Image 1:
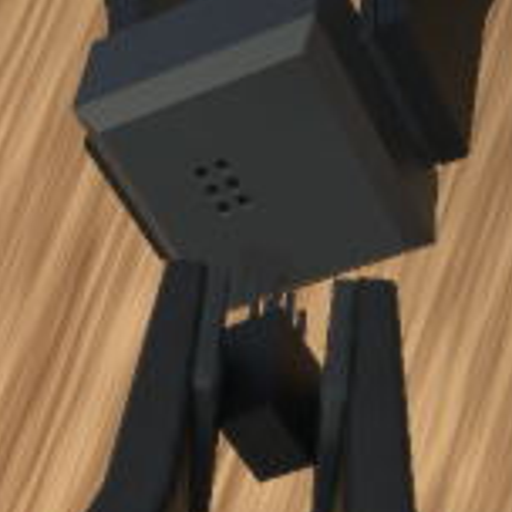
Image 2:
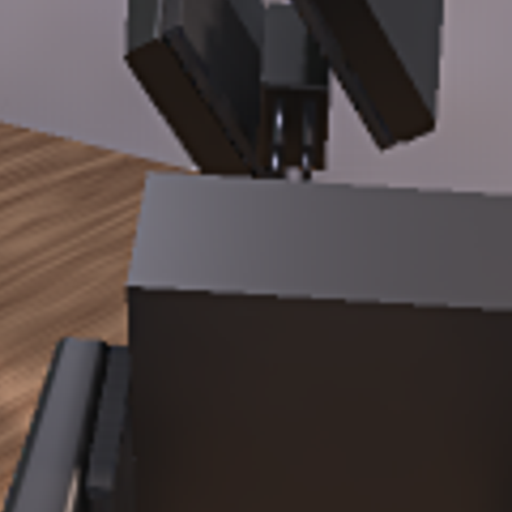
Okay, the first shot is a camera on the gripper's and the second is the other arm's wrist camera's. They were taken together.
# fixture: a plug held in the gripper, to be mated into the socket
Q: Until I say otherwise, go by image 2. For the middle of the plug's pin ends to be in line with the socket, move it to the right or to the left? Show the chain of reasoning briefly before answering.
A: Leading end at (291, 174), socket at (384, 321)
Gap along the axis ≈ 21.3 mm
Pushed straight in, it lands at (275, 329)
Its miss has a component of 108.1 px to the left
Scale that way ≈ 12.79 px/mm
Offset = 108.1 / 12.79 = 8.5 mm
=> right

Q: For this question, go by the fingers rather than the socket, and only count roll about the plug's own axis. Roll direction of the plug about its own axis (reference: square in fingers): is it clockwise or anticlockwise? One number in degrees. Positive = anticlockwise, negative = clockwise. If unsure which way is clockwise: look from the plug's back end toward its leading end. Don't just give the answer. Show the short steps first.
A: Across its leading end, its midline runs from (272, 173) to (310, 175)
Square in the fingers, that would run from (274, 181) to (307, 166)
So it's rolled about 32° anticlockwise
=> 32

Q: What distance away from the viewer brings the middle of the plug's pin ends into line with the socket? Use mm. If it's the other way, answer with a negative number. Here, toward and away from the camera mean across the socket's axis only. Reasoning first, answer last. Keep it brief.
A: Image 2: leading end at (291, 174), socket at (384, 321)
Image 1: leading end at (279, 299), socket at (223, 187)
Let g be the gap along the axis, d the offset away from image 2's camera, and s the offset to the right in image 2
s ≈ -8.5 mm
In image 2 it looks 12.1 mm out along the axis: 0.61 g - 0.79 d - 0.03 s = 12.1
In image 1 it looks 9.6 mm out along the axis: 0.6 g + 0.63 d + 0.49 s = 9.6
Solving: g = 21.4 mm, d = 1.5 mm
=> -1.5

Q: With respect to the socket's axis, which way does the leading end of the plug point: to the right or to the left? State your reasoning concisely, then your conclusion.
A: Leading end at (291, 174)
20 mm back along its center line: (297, 51)
If it were straight, that would be at (303, 50)
The difference has a component of 6.2 px to the left
At about 10.86 px/mm, that's 6.2 / 10.86 = 0.6 mm
Its back end leans asin(0.6 / 20) = 2° that way, so its leading end points to the right
=> right

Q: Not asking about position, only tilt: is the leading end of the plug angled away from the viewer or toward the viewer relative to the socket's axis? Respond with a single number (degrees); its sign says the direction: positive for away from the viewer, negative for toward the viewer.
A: -1

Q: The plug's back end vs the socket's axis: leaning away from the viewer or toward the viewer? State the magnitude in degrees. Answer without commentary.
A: 1° away
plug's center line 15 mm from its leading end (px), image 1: (270, 401)
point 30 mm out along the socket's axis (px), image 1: (188, 370)
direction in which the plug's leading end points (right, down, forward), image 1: [0.04, -0.74, 0.67]
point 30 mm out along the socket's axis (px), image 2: (393, 109)
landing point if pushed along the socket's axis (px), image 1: (297, 173)

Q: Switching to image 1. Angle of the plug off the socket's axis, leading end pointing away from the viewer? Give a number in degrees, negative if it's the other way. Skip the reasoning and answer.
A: 1

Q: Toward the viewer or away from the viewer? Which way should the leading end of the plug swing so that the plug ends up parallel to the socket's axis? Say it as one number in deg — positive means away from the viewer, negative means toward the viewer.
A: -1
